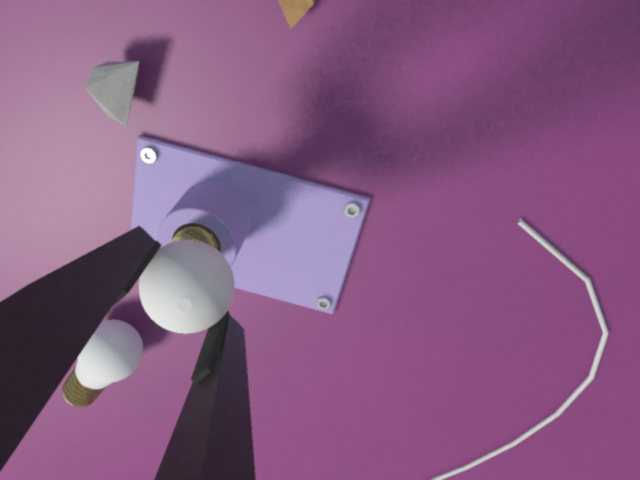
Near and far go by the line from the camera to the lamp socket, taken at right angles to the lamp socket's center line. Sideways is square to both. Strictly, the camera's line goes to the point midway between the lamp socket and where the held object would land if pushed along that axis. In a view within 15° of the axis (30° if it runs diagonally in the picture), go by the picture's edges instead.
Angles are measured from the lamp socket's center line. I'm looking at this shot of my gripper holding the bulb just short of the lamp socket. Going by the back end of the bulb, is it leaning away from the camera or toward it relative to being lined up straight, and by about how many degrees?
Toward the camera, 18°
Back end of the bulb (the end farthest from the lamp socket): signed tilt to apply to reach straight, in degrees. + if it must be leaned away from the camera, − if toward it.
18°
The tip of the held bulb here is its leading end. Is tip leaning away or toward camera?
away
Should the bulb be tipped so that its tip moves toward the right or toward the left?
Its tip should move toward the right.
